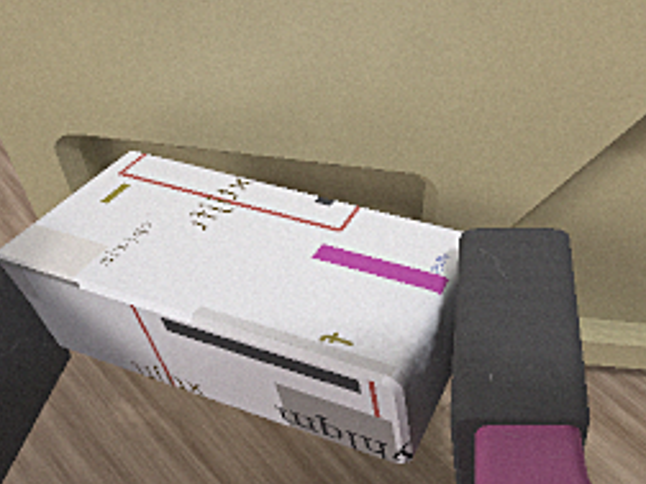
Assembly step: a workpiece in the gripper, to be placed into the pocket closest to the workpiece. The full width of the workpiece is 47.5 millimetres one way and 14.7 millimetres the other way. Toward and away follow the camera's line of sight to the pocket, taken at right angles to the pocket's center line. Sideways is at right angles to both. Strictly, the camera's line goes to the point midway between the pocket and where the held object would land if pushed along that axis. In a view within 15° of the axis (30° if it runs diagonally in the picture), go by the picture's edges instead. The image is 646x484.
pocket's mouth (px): [256, 204]
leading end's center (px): [301, 231]
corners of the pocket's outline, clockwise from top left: [66, 143], [425, 185], [417, 255], [96, 222]
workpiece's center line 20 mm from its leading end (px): [195, 357]
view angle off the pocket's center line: 48 degrees
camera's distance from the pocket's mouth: 10.1 cm
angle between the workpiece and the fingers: 19 degrees
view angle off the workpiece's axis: 55 degrees
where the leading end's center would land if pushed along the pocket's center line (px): [321, 166]

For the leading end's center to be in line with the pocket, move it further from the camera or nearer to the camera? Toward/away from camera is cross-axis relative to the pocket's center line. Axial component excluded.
further

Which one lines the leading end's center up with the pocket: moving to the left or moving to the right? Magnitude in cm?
left, 0.66 cm

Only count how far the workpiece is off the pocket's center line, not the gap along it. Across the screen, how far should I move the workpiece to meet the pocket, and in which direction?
6.6 mm to the left

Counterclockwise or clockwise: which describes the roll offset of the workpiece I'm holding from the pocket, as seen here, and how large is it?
Counterclockwise, 9°.

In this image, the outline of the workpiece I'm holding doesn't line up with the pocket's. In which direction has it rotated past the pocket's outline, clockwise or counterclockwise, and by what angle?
Counterclockwise, 9°.

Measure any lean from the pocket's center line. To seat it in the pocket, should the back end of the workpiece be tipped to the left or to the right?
right

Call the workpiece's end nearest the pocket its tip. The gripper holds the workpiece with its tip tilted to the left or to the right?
The tip is tilted to the right.
